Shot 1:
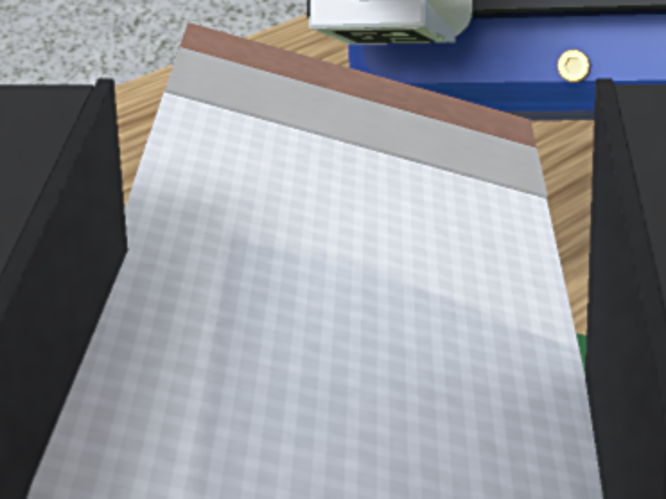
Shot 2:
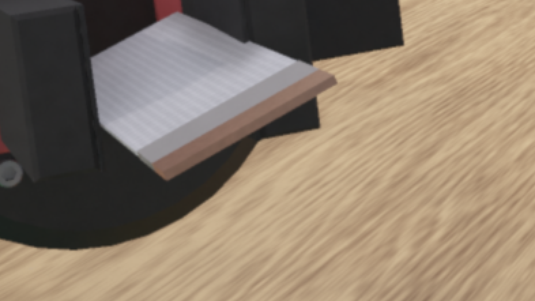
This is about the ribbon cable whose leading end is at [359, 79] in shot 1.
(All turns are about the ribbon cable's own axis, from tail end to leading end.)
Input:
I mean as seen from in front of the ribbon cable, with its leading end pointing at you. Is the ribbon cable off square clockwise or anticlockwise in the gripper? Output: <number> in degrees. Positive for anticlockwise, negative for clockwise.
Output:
18

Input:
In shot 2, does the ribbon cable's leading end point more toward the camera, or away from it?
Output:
toward

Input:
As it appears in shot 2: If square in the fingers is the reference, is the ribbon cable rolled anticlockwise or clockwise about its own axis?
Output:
anticlockwise
